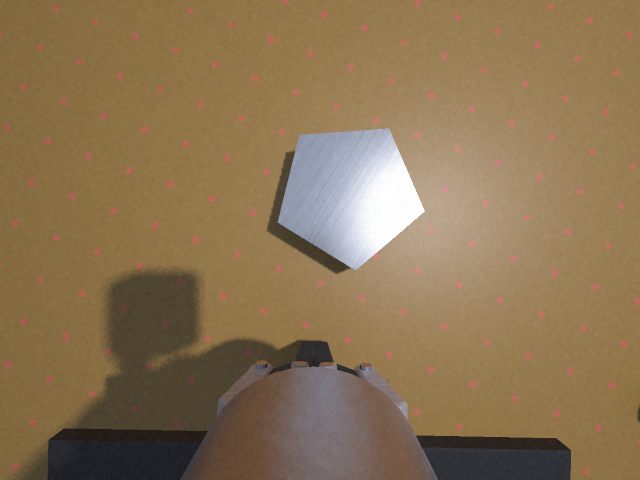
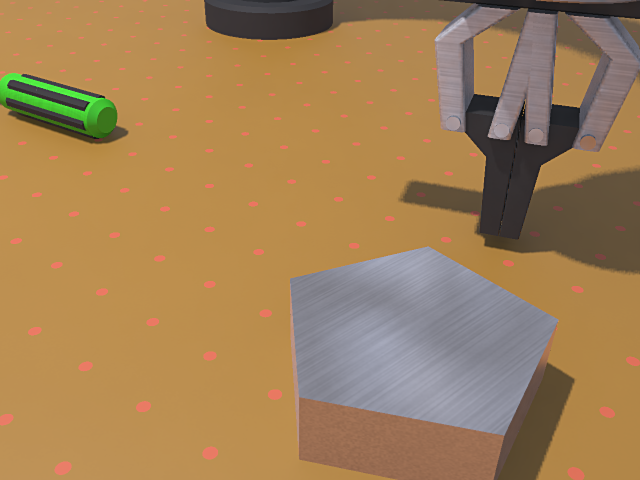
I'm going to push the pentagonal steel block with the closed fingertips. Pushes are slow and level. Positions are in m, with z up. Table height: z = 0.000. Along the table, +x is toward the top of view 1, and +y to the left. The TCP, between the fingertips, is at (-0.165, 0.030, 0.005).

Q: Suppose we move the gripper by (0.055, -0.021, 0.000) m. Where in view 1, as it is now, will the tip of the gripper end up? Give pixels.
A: (355, 251)

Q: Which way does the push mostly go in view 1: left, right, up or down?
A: up

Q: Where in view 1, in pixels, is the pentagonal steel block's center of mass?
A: (347, 196)

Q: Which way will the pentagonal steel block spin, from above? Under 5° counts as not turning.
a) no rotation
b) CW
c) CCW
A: c

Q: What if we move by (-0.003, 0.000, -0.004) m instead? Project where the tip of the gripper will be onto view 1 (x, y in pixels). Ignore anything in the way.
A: (314, 363)

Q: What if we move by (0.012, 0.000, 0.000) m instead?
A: (314, 336)
